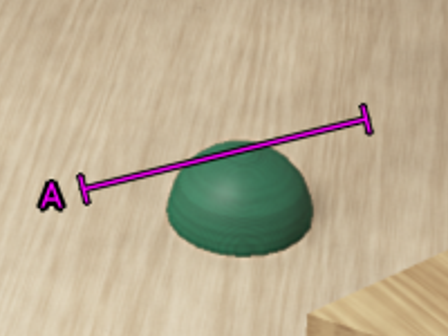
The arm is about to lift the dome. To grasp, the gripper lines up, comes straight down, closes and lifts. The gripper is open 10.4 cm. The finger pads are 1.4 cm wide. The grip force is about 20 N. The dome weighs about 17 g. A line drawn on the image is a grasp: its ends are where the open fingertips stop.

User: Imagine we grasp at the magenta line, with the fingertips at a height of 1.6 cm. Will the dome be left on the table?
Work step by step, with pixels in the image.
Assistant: Open fingertips: [83, 189] and [366, 119]
Way in: clear.
The fingers overlap it by 0.8 cm from their tips.
They meet a corner or a slope.
That's too steep for friction to hold.
Answer: Yes.
